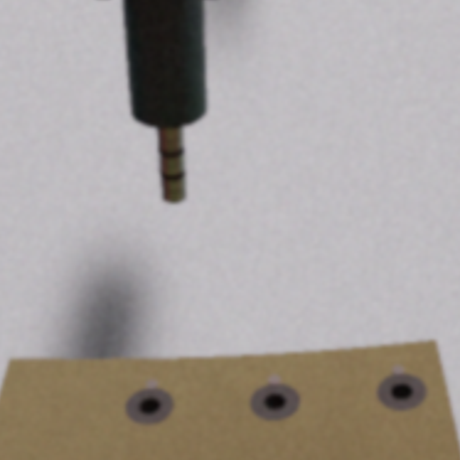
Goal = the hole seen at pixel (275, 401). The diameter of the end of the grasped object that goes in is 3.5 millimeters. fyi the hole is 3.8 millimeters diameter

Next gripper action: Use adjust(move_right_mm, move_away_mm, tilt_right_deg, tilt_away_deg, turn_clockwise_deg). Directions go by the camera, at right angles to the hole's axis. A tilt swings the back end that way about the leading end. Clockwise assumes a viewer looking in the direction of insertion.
adjust(10.5, 0.0, -5, 0, 0)

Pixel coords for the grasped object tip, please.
(174, 198)

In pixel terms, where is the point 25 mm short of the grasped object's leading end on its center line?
(164, 28)

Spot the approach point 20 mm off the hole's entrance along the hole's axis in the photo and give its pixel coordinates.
(266, 319)

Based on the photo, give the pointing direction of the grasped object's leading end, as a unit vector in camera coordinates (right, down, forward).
[0.00, 0.91, 0.41]

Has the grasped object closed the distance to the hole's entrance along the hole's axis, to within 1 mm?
No

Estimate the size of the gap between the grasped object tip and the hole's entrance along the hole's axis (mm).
45.0 mm

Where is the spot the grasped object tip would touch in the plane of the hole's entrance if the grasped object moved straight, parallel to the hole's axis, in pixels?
(212, 410)
